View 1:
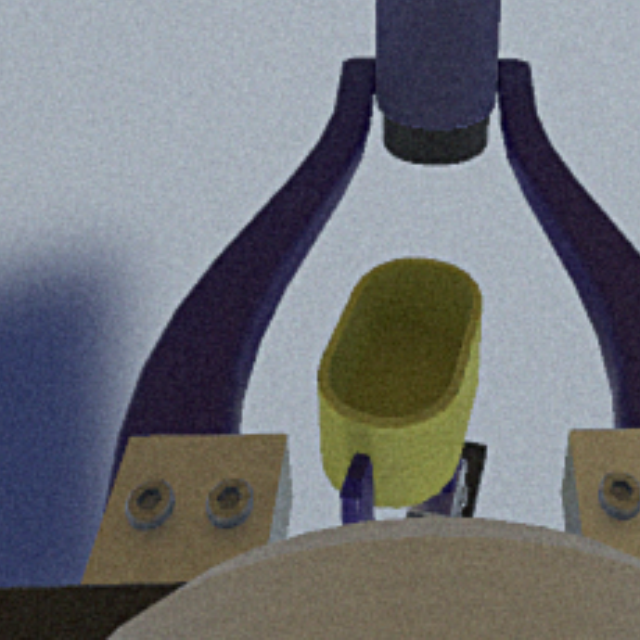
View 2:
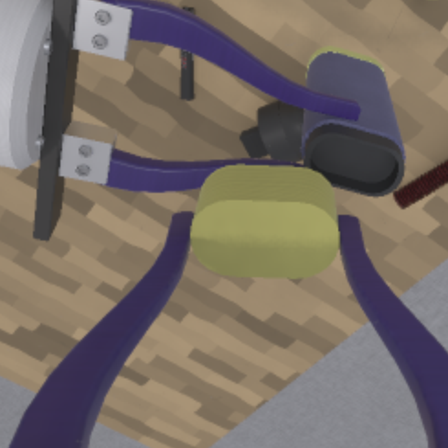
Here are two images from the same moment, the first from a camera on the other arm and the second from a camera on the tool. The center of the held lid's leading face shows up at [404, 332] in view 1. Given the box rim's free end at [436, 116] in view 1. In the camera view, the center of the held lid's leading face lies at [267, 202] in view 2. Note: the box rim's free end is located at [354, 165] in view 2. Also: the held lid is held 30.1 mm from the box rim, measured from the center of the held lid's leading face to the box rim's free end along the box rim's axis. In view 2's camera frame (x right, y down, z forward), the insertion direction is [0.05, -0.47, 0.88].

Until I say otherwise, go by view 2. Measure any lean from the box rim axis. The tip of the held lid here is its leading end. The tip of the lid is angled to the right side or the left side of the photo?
It is angled to the left side.

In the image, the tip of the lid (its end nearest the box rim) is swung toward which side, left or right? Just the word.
left

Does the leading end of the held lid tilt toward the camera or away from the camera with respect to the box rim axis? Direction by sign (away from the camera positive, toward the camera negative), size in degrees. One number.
-0.8

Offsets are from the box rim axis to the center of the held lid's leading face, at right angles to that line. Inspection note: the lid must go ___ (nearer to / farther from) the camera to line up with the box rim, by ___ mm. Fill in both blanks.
Farther from, 2.3 mm

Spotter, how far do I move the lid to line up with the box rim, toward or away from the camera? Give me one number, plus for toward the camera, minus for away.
-2.3 mm

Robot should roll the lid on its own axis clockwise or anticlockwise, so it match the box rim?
clockwise

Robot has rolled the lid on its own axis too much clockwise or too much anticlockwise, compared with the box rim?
anticlockwise

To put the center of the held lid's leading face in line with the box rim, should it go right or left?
right

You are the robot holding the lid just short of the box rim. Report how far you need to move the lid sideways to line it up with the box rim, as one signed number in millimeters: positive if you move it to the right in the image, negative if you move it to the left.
+28.1 mm

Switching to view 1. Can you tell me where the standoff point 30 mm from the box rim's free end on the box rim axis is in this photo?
[433, 238]

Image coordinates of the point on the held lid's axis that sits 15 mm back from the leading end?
[404, 390]

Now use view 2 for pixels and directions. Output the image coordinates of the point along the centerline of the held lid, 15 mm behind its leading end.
[265, 230]

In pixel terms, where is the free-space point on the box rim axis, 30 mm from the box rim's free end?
[358, 211]

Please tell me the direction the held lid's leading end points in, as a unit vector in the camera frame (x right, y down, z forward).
[0.00, -0.48, 0.88]

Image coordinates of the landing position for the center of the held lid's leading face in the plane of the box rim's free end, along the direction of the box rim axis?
[275, 157]

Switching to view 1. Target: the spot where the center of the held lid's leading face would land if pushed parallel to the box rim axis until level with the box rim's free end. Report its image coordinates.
[405, 196]
